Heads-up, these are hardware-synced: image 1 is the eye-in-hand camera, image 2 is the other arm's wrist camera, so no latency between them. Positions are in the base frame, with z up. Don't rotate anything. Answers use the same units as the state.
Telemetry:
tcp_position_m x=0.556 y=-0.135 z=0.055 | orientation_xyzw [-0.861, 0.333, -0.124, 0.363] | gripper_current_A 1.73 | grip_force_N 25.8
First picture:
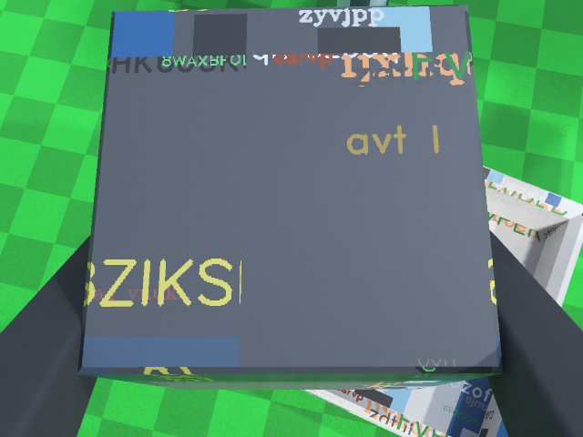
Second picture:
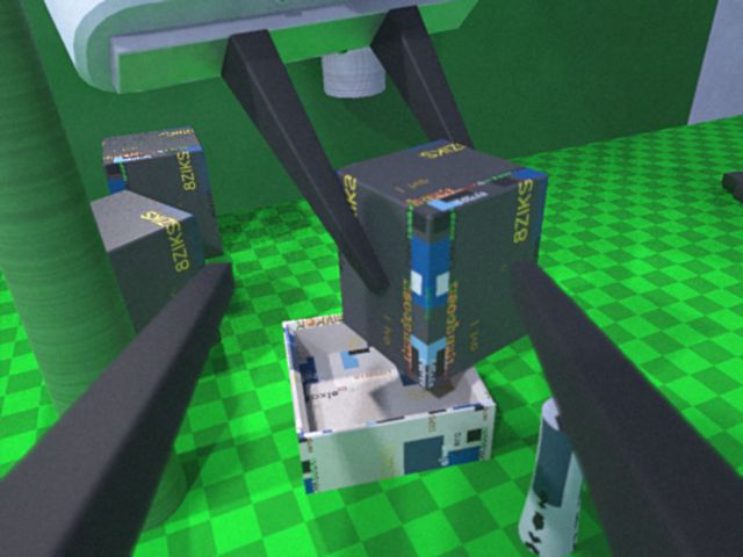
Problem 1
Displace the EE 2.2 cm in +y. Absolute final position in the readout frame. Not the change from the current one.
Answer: x=0.556 y=-0.113 z=0.055
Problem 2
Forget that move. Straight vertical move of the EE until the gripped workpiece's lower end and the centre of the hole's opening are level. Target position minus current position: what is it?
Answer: x=0.000 y=0.000 z=-0.001
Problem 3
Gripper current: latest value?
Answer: 1.73 A
